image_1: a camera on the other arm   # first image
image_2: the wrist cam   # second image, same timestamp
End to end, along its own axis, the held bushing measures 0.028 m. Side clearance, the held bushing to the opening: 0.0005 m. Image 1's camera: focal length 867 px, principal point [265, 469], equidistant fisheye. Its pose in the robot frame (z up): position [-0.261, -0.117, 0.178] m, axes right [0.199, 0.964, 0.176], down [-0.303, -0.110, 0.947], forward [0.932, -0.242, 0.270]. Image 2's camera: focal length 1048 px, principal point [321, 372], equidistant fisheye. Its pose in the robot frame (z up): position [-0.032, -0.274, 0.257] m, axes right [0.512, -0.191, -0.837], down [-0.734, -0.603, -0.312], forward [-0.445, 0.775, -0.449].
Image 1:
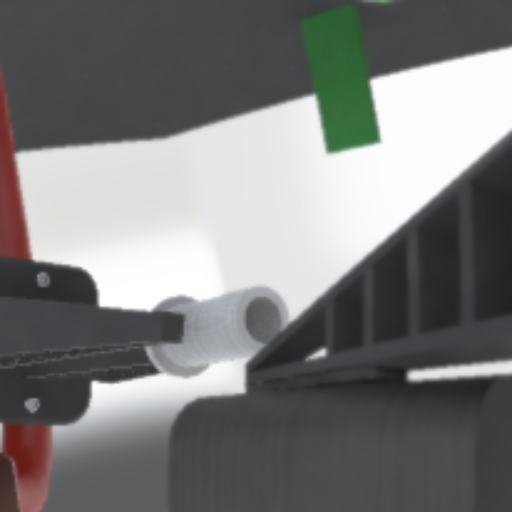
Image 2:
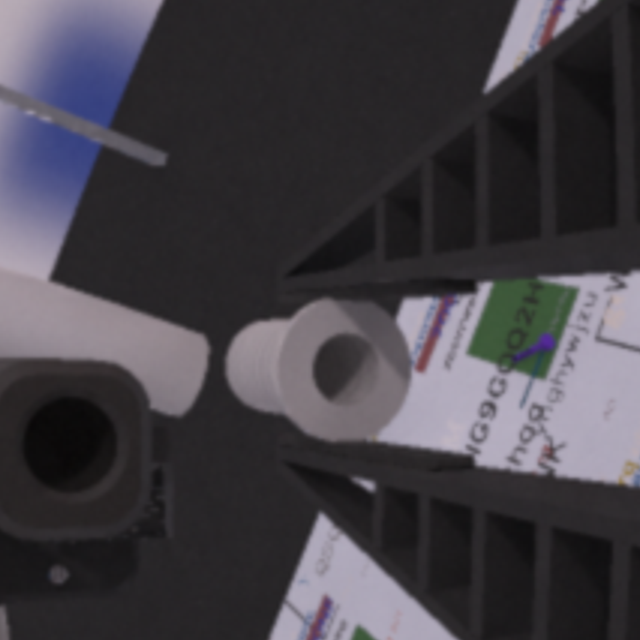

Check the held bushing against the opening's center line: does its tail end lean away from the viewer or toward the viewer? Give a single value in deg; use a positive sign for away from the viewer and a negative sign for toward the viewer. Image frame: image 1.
-0.2
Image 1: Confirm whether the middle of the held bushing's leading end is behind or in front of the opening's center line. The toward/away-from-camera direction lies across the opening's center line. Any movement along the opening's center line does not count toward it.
behind
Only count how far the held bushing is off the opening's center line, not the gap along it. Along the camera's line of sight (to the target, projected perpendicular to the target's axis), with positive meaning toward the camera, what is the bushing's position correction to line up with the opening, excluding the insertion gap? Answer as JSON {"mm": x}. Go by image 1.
{"mm": 15.2}
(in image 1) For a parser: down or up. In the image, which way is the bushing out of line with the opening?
up
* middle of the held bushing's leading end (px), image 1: [263, 320]
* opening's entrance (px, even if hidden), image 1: [230, 471]
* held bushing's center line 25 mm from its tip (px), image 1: [187, 335]
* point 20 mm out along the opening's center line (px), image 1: [166, 469]
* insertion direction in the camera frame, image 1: [0.64, 0.02, -0.77]
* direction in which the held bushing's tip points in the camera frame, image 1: [0.64, 0.01, -0.77]
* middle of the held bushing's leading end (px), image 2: [269, 365]
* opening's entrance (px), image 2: [72, 446]
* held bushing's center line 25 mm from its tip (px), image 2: [336, 369]
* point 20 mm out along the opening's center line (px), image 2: [97, 459]
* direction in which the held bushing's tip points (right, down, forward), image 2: [-0.38, -0.02, 0.92]
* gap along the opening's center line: 5.8 mm
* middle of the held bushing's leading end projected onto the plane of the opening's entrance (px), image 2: [256, 365]
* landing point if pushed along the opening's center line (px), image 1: [284, 316]
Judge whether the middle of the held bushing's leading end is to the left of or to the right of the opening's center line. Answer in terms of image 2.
right
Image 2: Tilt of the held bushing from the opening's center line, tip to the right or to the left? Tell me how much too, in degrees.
right, 0.5°
